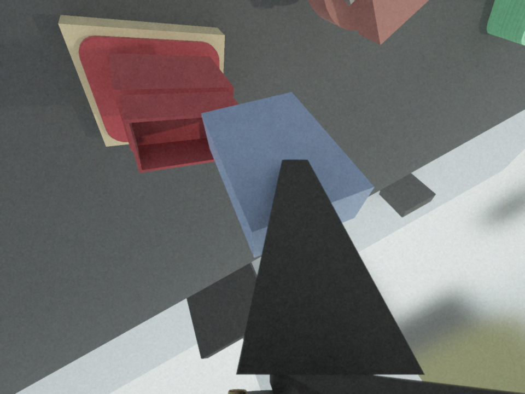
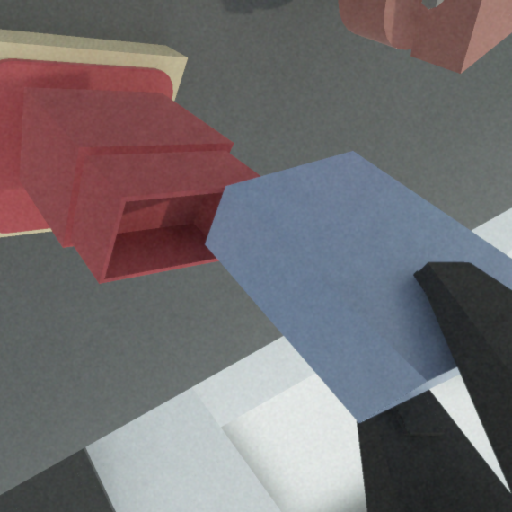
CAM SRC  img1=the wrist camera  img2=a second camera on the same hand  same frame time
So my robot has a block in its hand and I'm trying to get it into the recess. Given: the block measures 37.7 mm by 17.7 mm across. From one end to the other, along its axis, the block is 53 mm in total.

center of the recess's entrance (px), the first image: [191, 142]
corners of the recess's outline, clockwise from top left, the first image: [128, 122], [240, 114], [236, 156], [142, 170]
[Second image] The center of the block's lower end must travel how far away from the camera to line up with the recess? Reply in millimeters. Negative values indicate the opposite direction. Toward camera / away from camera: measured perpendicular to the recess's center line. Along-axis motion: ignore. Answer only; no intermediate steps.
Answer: -16.0
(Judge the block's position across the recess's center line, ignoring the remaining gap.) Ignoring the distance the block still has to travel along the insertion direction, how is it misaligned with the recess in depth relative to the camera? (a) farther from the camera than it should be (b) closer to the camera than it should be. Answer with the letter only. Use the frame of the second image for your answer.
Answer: a
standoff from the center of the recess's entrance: 2.5 mm
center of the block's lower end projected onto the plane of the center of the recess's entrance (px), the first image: [247, 118]
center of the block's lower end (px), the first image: [249, 121]
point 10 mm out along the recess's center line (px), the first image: [197, 157]
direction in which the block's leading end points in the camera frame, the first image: [-0.38, -0.76, 0.53]
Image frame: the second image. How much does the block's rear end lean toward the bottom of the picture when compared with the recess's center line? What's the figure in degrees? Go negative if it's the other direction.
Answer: 4
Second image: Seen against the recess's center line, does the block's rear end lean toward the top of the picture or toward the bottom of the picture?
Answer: down
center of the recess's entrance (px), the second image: [185, 233]
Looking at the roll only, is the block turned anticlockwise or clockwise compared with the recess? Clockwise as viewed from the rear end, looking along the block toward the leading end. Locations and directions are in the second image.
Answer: anticlockwise
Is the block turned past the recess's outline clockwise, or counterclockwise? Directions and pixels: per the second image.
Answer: counterclockwise
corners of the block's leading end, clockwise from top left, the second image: [225, 186], [352, 150], [317, 209], [204, 244]
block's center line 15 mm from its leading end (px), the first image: [263, 143]
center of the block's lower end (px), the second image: [276, 199]
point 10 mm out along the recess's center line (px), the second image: [208, 257]
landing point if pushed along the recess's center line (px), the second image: [269, 193]
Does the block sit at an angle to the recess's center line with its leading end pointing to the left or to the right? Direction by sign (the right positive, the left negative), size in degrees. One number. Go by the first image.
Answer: 3
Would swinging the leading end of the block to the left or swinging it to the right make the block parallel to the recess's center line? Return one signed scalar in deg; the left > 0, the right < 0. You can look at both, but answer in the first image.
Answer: 3
